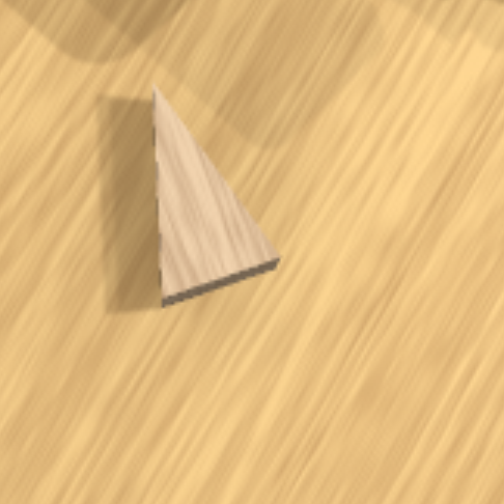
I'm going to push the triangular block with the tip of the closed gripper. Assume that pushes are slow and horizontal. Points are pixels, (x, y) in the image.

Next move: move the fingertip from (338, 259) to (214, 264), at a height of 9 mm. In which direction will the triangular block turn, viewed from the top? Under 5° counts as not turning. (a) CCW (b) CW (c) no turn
b
